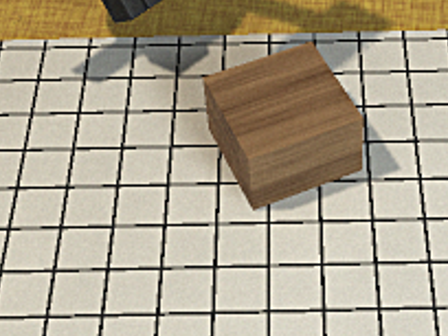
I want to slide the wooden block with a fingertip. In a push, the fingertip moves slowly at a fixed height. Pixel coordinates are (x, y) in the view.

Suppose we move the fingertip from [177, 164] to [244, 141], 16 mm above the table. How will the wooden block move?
It slides along with almost no turn.
